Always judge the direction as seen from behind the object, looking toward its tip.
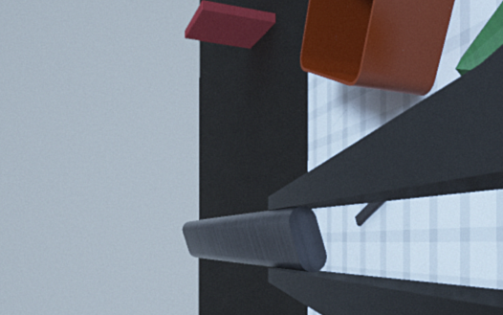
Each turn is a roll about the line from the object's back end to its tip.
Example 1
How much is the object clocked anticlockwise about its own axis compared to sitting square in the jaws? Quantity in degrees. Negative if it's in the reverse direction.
+18
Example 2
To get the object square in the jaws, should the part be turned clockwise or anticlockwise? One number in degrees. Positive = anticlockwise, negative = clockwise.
-18
